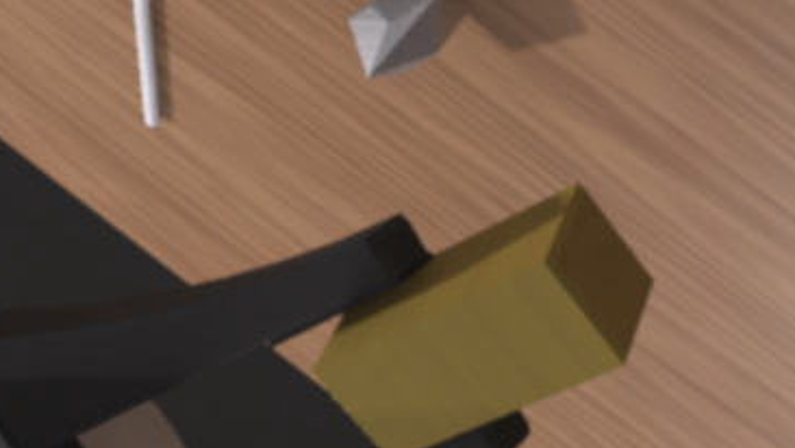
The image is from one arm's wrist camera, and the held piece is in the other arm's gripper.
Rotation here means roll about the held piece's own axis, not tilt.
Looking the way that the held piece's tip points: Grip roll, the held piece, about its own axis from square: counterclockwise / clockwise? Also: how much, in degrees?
clockwise, 15°
